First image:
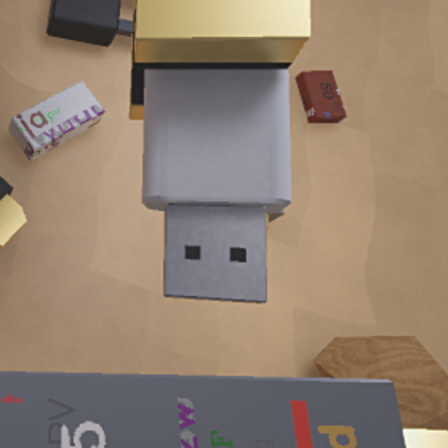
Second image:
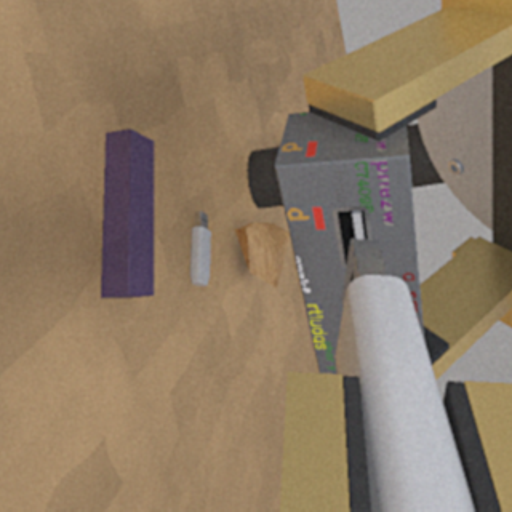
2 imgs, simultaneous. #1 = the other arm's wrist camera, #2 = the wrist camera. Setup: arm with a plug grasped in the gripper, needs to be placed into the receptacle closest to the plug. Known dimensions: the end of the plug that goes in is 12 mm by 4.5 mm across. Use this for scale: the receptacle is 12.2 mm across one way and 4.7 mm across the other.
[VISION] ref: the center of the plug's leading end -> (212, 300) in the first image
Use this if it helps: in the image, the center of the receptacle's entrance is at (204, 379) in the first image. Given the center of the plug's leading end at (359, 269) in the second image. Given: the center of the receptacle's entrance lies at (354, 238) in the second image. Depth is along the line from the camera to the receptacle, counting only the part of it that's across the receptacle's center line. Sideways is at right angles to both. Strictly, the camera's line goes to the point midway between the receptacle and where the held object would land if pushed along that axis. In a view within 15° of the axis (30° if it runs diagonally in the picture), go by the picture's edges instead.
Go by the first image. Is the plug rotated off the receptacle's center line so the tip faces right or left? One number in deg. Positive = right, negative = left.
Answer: -6
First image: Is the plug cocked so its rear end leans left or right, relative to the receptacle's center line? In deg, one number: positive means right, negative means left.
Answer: 6
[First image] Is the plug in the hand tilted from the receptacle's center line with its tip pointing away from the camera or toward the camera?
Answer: away
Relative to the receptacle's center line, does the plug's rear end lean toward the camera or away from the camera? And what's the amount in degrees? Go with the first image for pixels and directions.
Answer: toward, 7 degrees
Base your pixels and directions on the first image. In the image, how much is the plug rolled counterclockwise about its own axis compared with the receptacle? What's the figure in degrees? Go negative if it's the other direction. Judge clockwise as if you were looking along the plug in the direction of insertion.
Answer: -15
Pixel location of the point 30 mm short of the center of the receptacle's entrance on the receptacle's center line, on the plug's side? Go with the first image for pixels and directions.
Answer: (182, 156)
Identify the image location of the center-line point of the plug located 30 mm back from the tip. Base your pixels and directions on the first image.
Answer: (212, 78)
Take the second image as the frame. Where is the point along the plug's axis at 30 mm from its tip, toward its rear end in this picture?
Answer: (392, 438)
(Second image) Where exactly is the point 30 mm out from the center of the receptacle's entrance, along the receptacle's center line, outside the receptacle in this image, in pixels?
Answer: (348, 386)
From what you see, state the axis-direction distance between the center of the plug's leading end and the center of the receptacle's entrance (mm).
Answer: 10 mm
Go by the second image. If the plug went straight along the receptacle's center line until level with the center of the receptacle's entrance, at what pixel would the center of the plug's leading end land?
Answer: (360, 230)
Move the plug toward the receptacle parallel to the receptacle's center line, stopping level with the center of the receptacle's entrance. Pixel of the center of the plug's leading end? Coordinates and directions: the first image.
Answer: (221, 379)
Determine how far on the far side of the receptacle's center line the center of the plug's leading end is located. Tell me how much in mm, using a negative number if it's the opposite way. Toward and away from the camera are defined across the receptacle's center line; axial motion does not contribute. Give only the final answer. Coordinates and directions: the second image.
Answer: -2
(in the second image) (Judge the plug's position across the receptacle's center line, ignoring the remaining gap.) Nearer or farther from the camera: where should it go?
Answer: farther
